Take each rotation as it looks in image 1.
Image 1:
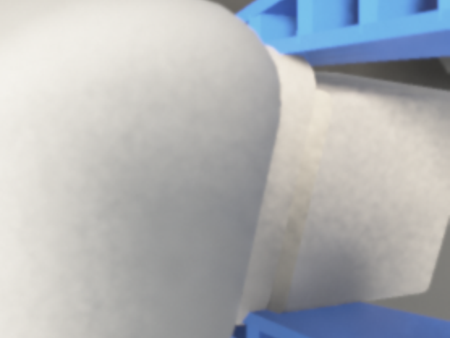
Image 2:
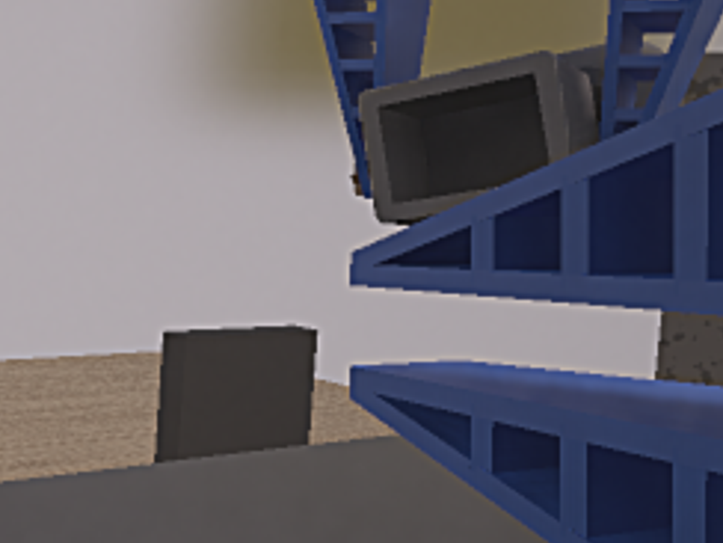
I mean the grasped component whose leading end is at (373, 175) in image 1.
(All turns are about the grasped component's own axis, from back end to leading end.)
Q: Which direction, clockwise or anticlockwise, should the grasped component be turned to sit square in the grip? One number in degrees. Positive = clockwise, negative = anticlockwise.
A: -13
